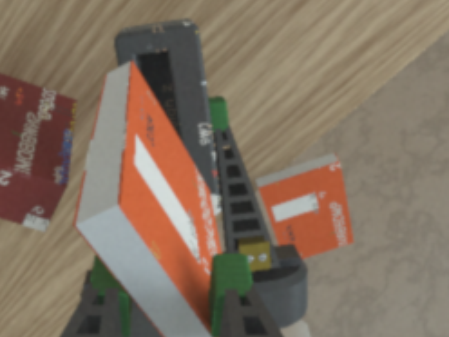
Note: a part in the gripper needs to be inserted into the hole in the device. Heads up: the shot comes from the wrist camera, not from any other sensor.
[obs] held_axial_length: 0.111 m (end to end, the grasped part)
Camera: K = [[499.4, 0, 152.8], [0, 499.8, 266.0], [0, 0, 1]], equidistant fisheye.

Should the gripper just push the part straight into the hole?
Not yet. Swing the part's rear end 7° to the near side, pivoting on its tip. Roll it 20° clockwise, as seen from its rear end. Shift the part 1.4 mm right and 3.2 mm to the far side. Then guide it straight in.

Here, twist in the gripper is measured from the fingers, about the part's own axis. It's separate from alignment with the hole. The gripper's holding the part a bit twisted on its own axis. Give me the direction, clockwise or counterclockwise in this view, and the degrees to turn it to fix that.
Clockwise, 29°

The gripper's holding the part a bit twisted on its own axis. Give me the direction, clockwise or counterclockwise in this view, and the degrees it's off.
Counterclockwise, 29°
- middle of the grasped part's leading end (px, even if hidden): (160, 135)
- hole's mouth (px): (163, 127)
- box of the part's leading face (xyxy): [107, 62, 206, 199]

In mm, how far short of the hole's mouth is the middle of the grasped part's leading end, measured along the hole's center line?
Can't tell exactly at this size: about 5 to 30 mm. A closer look would help.
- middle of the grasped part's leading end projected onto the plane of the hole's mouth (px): (160, 121)
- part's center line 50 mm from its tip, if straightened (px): (161, 177)
